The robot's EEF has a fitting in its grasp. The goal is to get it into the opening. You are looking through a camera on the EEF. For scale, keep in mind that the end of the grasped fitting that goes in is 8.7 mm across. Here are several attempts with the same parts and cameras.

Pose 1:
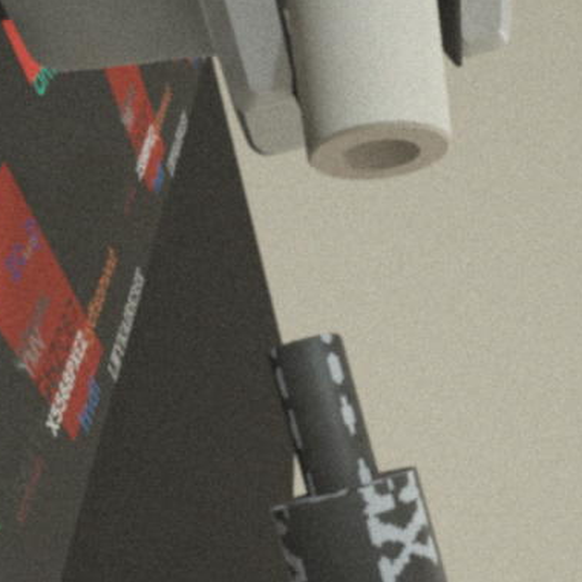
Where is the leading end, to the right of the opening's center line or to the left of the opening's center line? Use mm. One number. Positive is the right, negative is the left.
-11
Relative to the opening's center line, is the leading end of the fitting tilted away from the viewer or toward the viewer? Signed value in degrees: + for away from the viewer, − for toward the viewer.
2
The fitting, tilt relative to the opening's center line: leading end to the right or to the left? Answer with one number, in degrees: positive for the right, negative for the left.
-8

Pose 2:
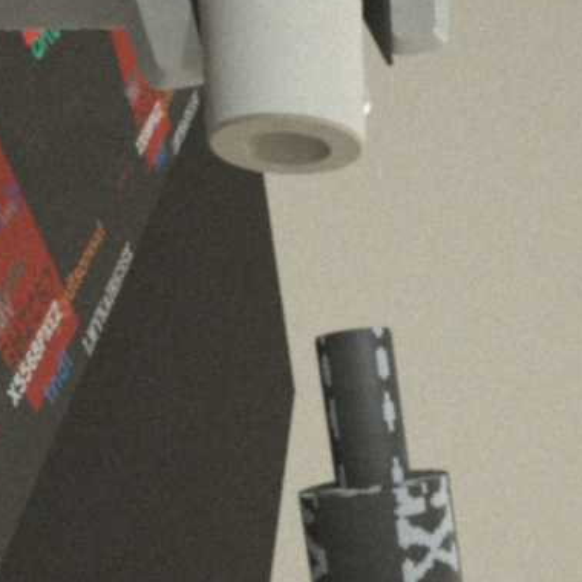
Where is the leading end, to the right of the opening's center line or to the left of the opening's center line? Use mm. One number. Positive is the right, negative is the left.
6
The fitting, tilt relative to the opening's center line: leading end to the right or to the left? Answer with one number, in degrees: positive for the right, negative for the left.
-6

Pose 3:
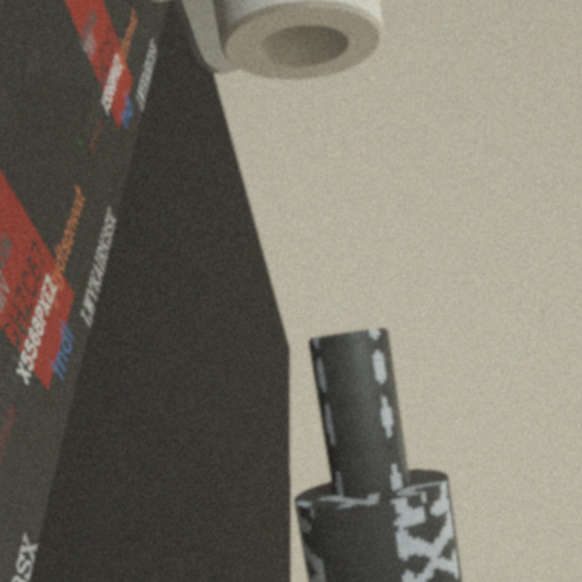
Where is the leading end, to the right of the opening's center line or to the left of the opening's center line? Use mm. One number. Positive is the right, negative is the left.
0
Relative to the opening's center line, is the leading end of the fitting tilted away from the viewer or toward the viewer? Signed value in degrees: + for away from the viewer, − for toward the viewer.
0
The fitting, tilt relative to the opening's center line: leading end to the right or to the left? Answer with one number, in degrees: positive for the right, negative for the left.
0

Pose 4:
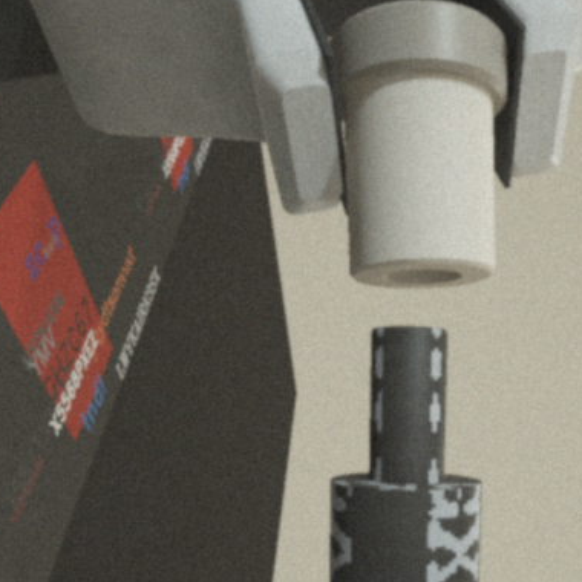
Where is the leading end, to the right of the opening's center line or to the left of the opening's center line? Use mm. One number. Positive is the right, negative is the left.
-2
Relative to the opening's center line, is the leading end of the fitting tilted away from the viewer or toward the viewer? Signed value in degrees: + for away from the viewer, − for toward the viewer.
0
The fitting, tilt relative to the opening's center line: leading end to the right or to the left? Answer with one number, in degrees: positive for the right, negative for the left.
3

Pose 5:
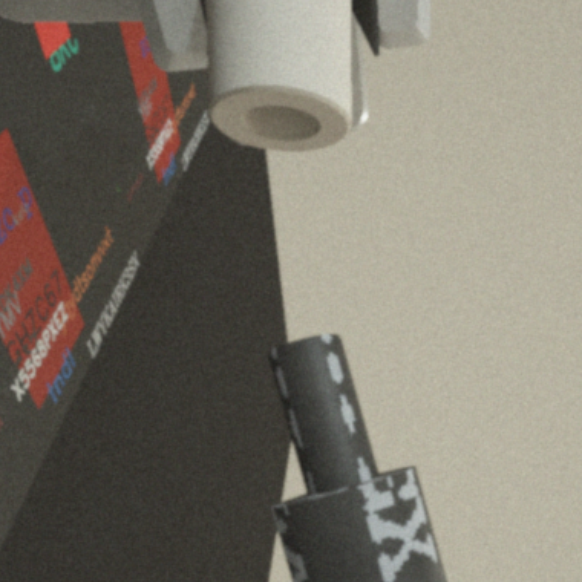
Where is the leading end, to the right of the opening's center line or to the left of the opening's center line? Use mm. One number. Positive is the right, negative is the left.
2
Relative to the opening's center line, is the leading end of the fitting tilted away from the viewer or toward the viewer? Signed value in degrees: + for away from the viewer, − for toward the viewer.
3
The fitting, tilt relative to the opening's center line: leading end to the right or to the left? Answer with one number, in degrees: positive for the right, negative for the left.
-15
